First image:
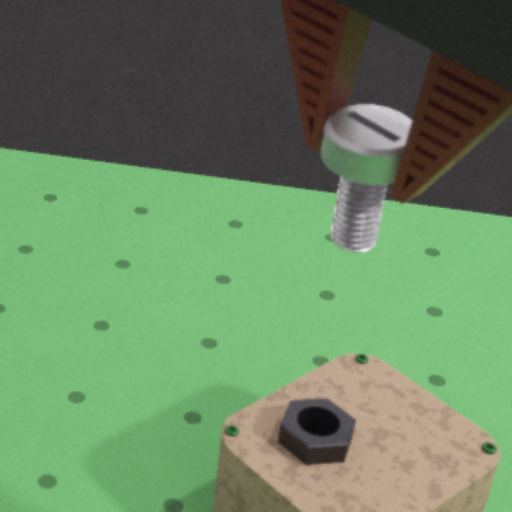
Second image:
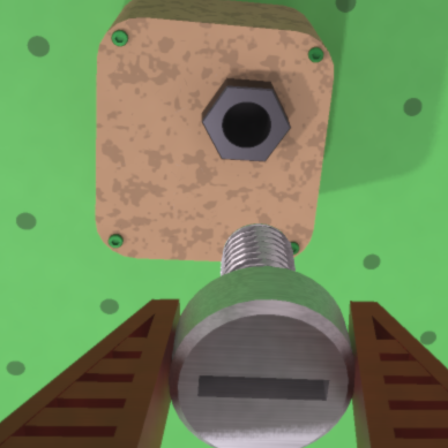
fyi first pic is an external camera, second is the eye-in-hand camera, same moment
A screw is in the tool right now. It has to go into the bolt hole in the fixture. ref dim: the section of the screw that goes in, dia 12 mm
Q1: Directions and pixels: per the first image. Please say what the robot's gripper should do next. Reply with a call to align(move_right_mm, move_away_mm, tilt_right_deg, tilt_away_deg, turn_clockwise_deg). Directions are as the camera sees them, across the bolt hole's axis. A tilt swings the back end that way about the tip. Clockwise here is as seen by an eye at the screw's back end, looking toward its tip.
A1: align(-0.7, 0.3, 0, 3, 0)
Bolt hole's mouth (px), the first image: (318, 421)
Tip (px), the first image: (353, 239)
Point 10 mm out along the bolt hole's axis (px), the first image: (323, 395)
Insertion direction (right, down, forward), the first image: [-0.01, 0.84, 0.54]
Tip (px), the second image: (257, 253)
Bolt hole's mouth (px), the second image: (246, 125)
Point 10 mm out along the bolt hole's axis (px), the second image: (248, 139)
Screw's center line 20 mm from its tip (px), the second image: (260, 319)
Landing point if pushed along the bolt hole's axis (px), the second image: (243, 125)
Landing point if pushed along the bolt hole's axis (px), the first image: (320, 422)
